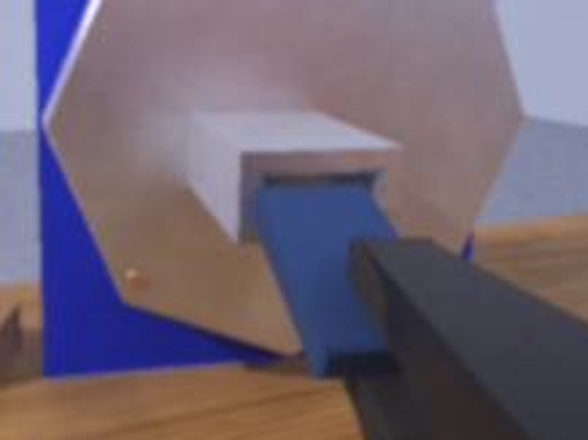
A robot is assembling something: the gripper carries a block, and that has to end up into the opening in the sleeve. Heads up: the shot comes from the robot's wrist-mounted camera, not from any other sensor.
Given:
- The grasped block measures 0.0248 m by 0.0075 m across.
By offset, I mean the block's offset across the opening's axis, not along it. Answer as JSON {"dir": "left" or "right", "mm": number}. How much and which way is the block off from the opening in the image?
{"dir": "left", "mm": 4.3}

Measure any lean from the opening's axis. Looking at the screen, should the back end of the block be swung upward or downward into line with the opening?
upward
